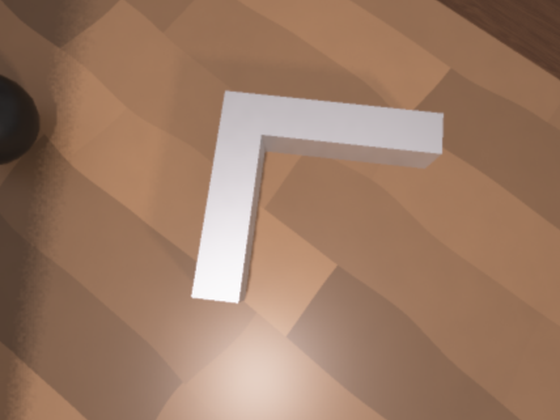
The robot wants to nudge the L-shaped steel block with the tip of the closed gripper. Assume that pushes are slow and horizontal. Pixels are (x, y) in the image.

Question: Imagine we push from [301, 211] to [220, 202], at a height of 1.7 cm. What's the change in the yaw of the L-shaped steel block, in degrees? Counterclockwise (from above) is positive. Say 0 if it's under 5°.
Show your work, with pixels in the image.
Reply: In the image, it goes mostly left.
The center of mass is at [289, 166].
The push's line passes below the center of mass.
Pushing left, below the center of mass, turns it clockwise.
Answer: -15
